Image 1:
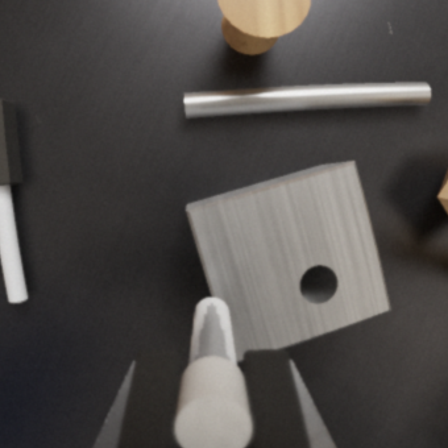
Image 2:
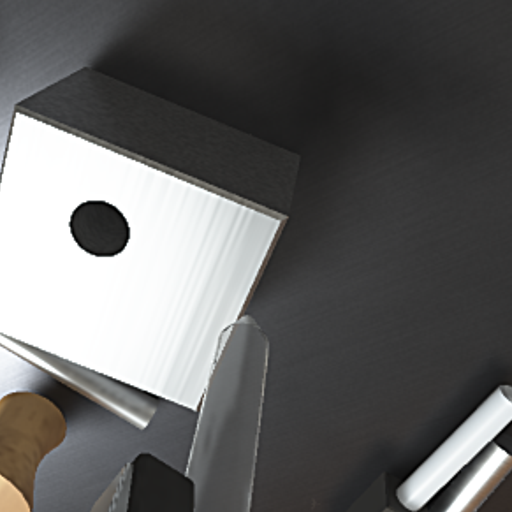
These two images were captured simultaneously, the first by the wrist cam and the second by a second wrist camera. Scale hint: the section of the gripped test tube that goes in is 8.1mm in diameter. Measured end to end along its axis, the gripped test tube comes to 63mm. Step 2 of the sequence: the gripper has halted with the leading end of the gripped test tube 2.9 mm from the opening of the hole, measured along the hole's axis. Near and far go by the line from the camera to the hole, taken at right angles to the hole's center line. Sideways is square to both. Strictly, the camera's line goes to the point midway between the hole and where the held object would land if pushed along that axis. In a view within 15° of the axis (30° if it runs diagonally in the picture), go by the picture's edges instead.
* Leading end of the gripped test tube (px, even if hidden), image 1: (211, 306)
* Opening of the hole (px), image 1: (318, 284)
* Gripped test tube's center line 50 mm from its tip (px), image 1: (212, 389)
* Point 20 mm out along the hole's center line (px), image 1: (342, 303)
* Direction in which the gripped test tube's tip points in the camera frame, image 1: [-0.03, -0.03, 1.00]
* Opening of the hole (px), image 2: (99, 229)
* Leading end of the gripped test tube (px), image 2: (247, 320)
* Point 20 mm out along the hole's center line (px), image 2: (53, 285)
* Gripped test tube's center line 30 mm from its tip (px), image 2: (225, 445)
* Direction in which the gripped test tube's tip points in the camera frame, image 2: [0.12, -0.47, 0.87]
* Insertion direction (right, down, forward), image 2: [0.16, -0.45, 0.88]
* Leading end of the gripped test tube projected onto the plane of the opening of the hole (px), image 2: (249, 311)
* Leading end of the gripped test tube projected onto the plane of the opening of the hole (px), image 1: (211, 303)

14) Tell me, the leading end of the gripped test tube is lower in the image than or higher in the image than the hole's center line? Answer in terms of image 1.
Lower

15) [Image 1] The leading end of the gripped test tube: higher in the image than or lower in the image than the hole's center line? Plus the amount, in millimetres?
Lower, 4.2 mm

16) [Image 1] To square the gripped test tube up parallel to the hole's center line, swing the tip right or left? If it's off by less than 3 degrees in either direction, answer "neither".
neither

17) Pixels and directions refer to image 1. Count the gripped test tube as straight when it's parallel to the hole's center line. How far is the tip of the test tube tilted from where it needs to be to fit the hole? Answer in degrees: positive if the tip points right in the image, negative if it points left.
+2°

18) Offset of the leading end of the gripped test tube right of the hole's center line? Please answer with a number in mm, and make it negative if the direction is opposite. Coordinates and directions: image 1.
-28.2

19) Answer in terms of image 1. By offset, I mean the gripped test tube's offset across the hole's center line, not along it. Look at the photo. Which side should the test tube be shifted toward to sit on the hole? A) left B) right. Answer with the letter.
B
